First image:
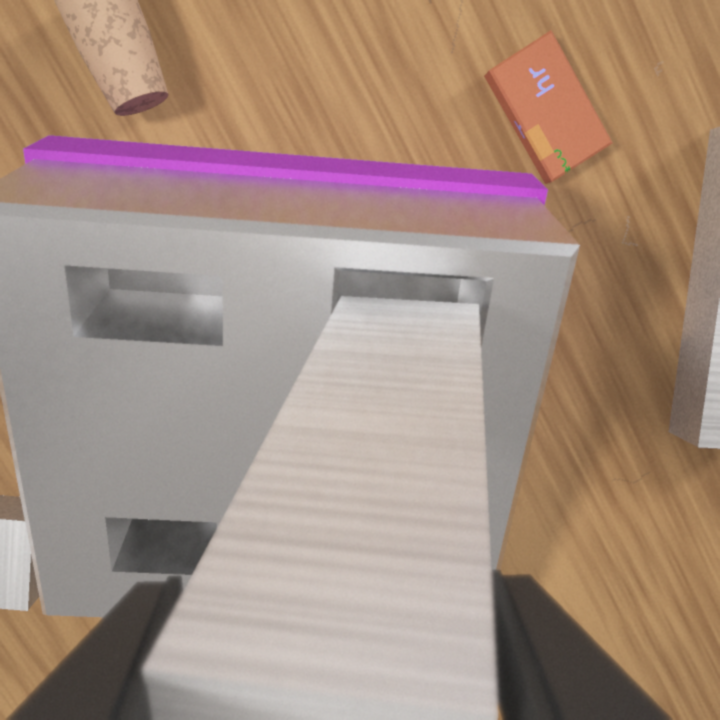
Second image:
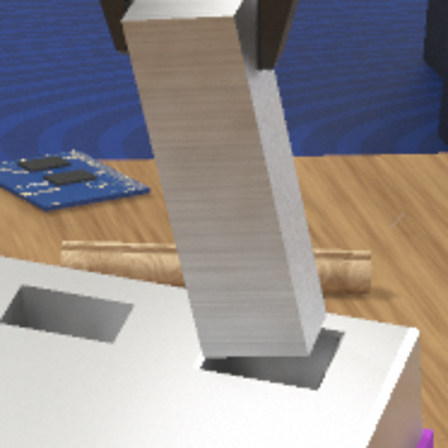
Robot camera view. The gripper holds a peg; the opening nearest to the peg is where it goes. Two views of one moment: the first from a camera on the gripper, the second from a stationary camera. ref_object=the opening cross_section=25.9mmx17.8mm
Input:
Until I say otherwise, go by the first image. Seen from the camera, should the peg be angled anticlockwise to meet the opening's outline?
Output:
No

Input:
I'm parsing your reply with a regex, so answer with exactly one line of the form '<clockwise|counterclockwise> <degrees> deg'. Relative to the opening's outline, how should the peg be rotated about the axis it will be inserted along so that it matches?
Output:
clockwise 4 deg

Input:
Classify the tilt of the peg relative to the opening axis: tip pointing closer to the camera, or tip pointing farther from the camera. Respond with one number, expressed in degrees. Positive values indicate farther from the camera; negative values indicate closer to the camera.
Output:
7

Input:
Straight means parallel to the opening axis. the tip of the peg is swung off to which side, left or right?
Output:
right

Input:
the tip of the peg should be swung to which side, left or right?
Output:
left

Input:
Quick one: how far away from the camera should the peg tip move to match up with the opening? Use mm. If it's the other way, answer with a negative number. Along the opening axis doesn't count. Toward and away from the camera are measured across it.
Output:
-1

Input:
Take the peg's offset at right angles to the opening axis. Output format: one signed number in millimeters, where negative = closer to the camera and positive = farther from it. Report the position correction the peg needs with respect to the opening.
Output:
-1
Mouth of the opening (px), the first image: x=408, y=324
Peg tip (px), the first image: x=407, y=341
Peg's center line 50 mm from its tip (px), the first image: x=370, y=512
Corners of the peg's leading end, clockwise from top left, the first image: x=341, y=296, x=478, y=304, x=471, y=386, x=340, y=376
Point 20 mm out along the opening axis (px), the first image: x=419, y=380
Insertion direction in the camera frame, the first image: [-0.02, -0.48, 0.88]
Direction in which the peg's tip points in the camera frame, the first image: [0.14, -0.39, 0.91]
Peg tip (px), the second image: x=264, y=336
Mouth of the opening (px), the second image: x=269, y=350
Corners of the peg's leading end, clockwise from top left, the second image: x=222, y=316, x=326, y=315, x=308, y=356, x=202, y=357
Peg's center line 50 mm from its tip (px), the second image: x=218, y=131
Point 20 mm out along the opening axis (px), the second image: x=264, y=276
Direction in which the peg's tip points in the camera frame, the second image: [0.21, 0.81, 0.56]
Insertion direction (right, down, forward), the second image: [0.07, 0.74, 0.67]
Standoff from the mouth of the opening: 5 mm
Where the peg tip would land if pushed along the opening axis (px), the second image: x=266, y=353
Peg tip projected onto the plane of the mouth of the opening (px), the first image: x=405, y=329
